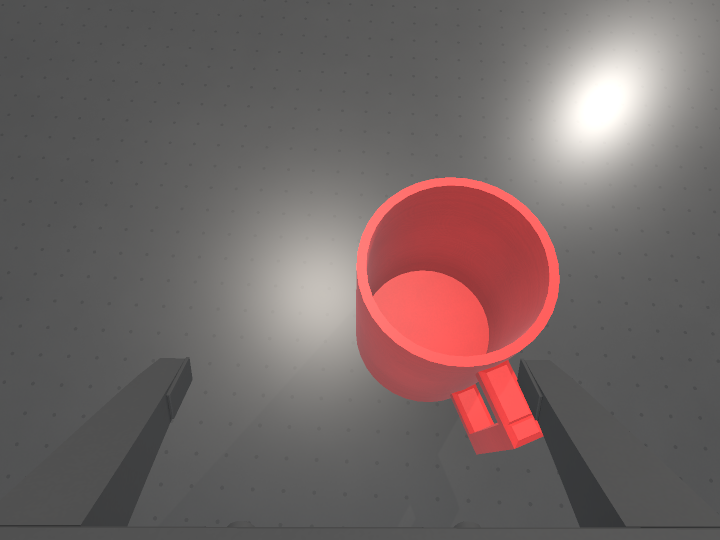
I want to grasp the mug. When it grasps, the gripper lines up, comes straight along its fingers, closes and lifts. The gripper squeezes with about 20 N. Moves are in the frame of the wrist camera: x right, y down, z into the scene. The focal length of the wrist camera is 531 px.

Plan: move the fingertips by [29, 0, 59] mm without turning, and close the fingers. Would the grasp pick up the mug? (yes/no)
yes

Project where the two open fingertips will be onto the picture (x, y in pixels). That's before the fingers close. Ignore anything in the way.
[317, 338] and [547, 339]
